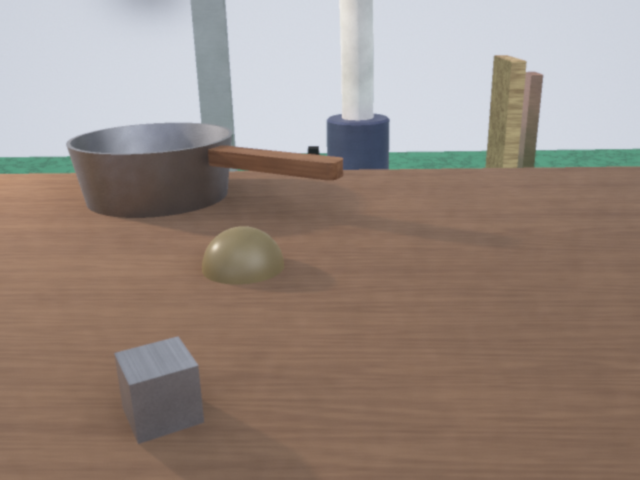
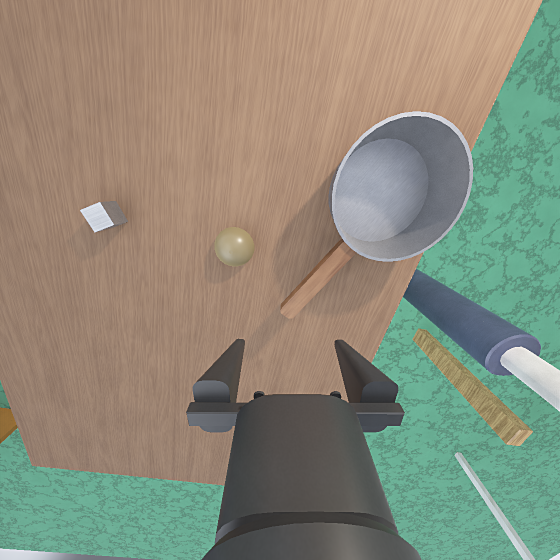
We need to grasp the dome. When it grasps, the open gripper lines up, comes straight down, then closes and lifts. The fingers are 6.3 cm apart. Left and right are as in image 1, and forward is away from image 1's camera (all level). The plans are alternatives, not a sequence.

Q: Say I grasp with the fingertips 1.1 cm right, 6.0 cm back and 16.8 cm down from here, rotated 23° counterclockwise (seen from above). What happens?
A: The fingers miss it, and close on air.

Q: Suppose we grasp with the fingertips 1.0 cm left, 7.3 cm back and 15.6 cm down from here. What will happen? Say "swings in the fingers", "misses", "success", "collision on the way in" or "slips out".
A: misses

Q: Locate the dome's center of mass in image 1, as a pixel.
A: (242, 253)

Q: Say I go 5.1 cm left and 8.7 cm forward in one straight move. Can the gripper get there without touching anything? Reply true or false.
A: true

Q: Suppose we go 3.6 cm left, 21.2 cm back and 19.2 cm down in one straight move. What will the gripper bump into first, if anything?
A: The solid steel cube

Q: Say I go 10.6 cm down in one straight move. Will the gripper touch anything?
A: No.
